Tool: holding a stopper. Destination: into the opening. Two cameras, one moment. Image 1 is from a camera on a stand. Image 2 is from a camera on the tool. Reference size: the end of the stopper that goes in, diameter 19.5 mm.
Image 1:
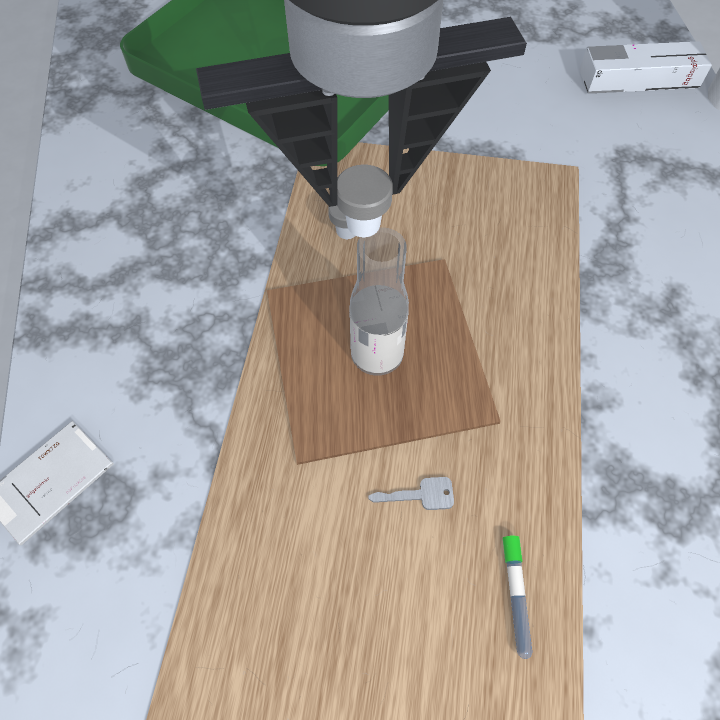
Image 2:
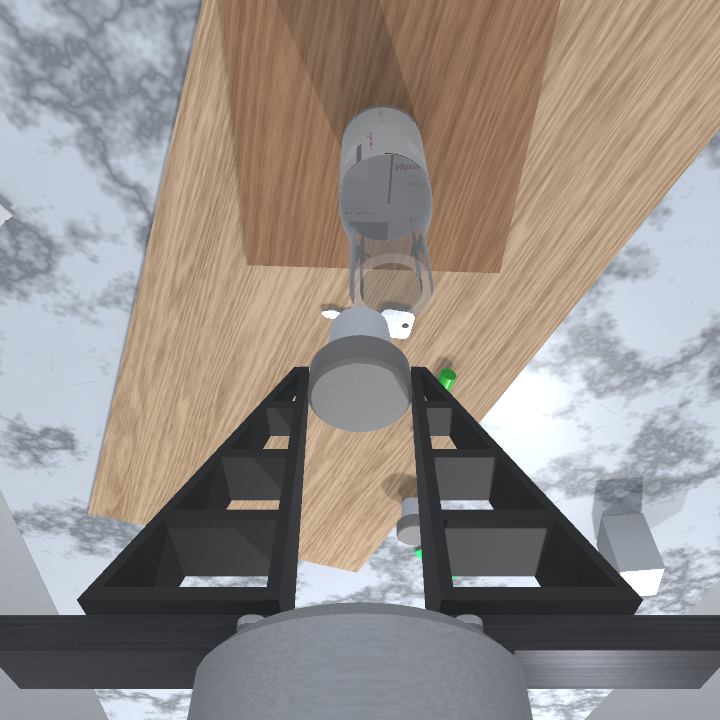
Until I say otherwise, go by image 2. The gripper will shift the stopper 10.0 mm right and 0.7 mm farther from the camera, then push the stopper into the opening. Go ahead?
Yes. It's already straight, so go ahead.

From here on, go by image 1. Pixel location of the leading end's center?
[363, 224]

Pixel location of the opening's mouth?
[381, 246]

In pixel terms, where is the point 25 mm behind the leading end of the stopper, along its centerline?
[363, 189]

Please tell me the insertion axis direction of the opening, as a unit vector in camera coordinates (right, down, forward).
[0.00, 0.48, 0.88]

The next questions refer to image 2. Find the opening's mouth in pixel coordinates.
[391, 289]

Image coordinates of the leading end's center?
[359, 329]

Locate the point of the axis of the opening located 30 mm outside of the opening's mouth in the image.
[395, 350]

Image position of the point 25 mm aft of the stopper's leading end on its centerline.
[360, 389]

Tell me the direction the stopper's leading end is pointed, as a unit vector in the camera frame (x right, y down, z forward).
[0.00, -0.67, 0.75]

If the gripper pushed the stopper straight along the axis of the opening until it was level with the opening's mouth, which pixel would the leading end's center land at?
[359, 288]

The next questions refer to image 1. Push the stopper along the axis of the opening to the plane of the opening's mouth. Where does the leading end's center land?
[363, 250]

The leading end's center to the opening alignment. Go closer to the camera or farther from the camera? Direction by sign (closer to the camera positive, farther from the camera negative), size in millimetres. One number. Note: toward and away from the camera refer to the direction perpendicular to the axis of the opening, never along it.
-2.4

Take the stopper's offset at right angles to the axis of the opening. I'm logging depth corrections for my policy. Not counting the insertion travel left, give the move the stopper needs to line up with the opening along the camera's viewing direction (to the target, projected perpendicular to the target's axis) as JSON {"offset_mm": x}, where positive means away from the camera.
{"offset_mm": 2.4}
